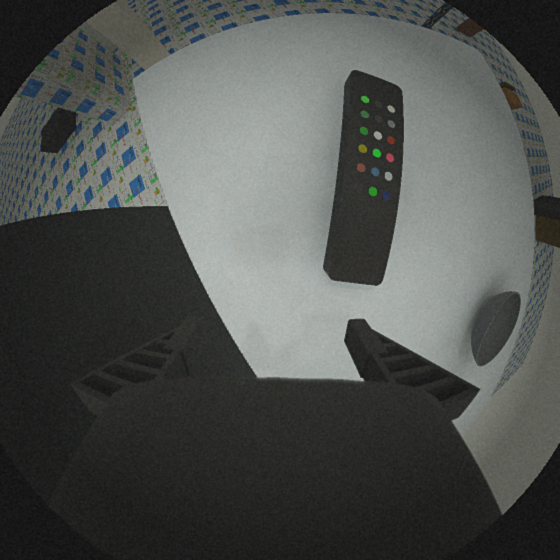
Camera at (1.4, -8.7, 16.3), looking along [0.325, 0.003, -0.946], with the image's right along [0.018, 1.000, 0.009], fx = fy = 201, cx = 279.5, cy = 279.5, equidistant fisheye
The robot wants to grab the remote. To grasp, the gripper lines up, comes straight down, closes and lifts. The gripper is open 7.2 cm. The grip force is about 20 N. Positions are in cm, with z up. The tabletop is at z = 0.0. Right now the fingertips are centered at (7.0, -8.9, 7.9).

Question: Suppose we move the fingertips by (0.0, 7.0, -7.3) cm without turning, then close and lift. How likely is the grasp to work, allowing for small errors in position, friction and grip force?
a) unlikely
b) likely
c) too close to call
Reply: a

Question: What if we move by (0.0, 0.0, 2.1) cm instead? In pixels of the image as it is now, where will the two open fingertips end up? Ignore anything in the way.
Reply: (192, 353) and (358, 356)

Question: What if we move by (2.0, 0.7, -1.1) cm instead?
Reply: (229, 346) and (347, 346)

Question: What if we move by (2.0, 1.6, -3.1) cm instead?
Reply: (247, 329) and (350, 328)

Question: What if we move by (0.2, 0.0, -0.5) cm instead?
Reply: (210, 326) and (342, 328)

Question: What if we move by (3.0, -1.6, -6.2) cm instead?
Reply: (217, 319) and (301, 321)

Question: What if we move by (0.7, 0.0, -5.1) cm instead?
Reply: (229, 300) and (324, 301)

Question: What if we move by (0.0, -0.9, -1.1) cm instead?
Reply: (198, 318) and (325, 321)

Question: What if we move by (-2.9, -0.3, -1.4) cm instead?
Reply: (201, 267) and (338, 270)
